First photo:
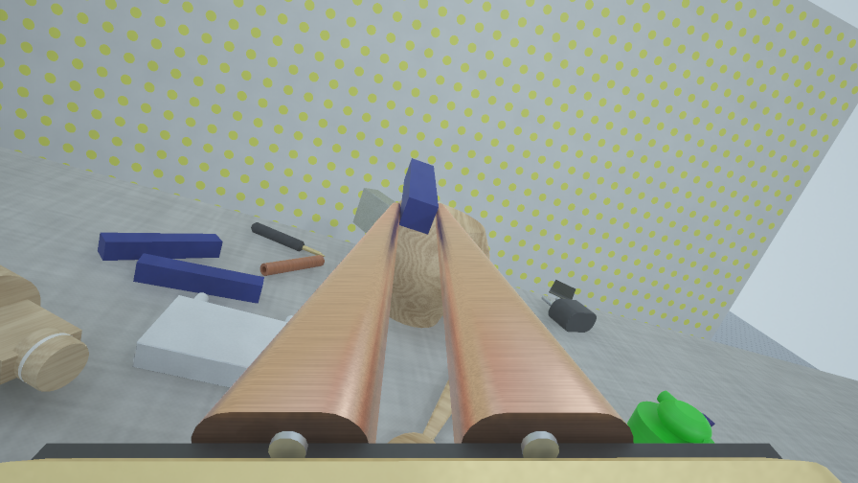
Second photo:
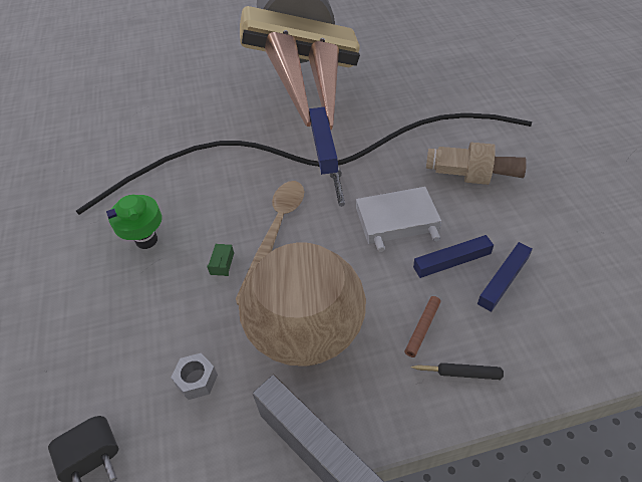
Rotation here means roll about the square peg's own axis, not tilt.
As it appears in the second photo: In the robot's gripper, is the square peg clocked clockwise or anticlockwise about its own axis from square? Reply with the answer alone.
Anticlockwise
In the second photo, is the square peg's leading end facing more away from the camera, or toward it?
Toward
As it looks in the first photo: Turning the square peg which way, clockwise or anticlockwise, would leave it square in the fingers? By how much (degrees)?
Anticlockwise, 19 degrees
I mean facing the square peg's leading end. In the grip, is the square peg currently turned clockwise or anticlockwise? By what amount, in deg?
Anticlockwise, 19 degrees
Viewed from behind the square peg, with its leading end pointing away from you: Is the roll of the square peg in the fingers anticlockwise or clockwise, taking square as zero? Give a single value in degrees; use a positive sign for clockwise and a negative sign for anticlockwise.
19
